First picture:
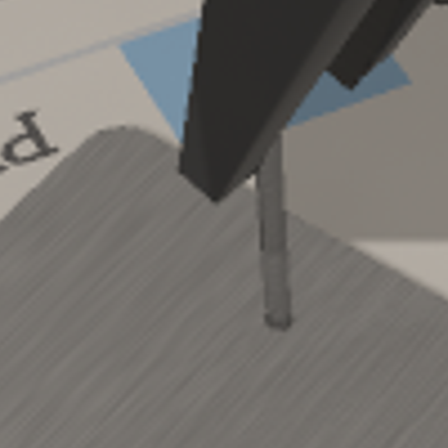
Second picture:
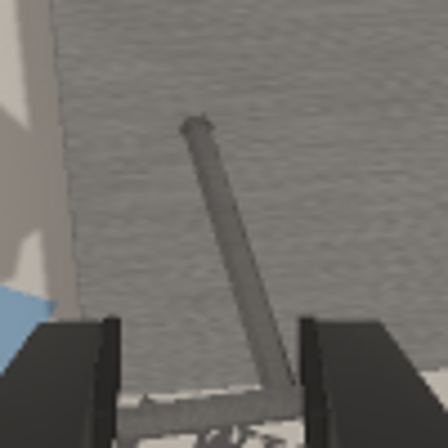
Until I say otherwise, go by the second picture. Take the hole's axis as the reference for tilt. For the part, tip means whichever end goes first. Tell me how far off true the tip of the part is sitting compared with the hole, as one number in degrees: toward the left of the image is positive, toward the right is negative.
6°

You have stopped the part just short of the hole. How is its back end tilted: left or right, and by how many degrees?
Right, 6°

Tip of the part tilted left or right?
Left
